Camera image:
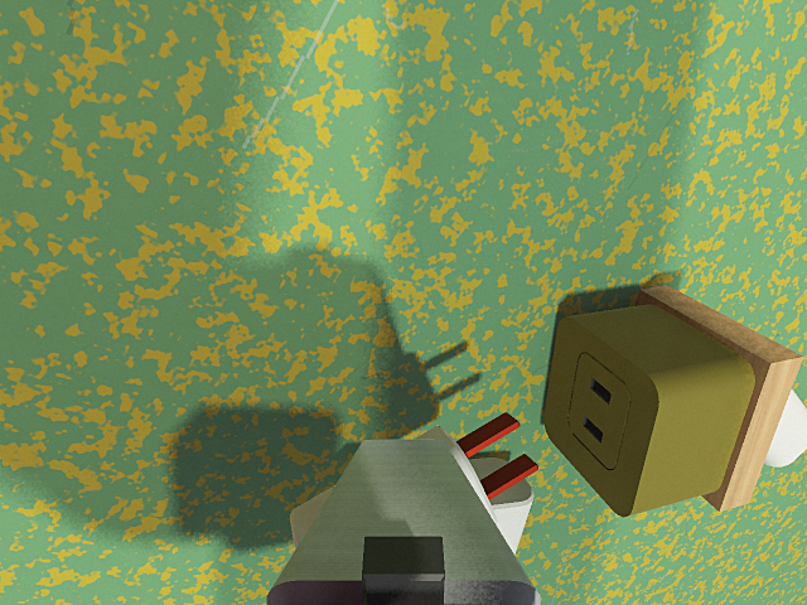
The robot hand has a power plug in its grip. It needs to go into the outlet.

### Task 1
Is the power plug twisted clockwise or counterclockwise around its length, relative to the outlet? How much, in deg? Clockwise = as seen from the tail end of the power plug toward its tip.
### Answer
Counterclockwise, 15°

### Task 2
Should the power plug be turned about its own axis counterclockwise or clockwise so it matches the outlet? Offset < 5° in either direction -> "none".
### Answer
Clockwise

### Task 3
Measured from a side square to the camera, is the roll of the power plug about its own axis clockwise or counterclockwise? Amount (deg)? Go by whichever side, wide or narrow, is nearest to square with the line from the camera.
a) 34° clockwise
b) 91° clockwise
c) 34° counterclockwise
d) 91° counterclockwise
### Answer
a
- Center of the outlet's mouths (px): [596, 410]
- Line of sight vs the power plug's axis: 77°

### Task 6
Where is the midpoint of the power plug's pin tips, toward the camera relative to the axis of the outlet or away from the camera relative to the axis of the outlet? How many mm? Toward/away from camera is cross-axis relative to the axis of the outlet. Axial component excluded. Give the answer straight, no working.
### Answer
Toward, 8.5 mm

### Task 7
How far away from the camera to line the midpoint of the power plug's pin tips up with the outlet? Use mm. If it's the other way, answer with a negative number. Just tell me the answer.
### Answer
+8.5
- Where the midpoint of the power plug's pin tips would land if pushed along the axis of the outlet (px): [619, 418]
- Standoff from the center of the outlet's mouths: 27.9 mm

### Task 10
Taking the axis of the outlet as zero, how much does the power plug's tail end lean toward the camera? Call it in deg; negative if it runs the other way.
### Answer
-13

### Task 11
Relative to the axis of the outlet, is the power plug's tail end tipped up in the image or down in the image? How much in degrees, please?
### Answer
Down, 18°

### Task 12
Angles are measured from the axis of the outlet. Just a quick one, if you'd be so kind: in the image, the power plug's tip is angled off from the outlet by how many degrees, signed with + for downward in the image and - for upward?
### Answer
-18°
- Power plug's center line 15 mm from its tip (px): [470, 471]
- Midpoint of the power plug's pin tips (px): [523, 439]
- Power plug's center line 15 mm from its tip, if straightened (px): [466, 452]

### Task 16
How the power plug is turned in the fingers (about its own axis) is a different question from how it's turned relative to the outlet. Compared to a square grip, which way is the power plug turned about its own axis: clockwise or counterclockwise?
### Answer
Counterclockwise
